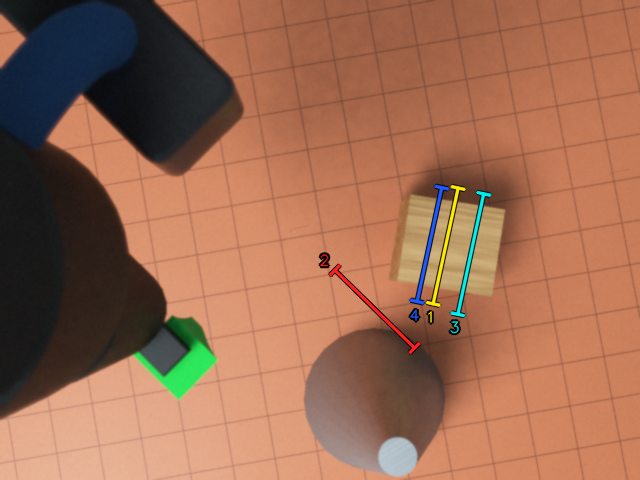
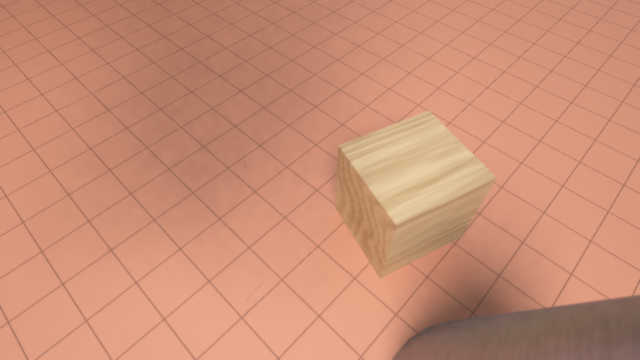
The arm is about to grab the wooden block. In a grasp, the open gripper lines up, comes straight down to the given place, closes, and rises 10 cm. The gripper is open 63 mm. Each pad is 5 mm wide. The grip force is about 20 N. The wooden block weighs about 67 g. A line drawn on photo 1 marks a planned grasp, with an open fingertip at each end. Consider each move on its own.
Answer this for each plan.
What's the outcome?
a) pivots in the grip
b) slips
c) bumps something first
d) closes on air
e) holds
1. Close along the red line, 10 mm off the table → c
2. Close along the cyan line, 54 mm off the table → d
